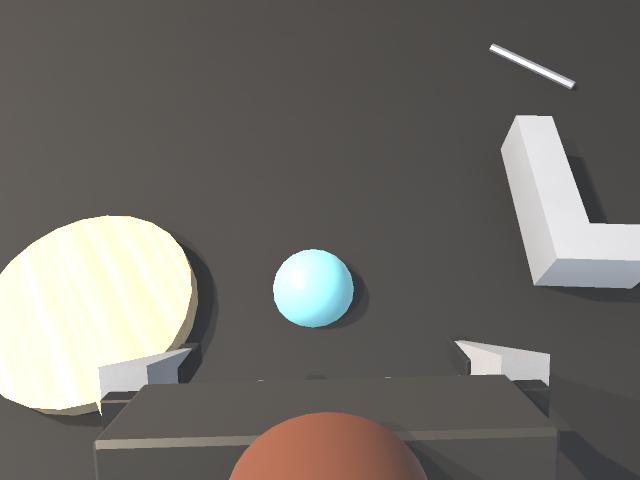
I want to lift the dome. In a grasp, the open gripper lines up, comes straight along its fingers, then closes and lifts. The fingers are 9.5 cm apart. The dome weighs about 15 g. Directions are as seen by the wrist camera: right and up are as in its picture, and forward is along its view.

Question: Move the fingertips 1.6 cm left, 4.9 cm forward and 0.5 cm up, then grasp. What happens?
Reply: The fingers miss it, and close on air.
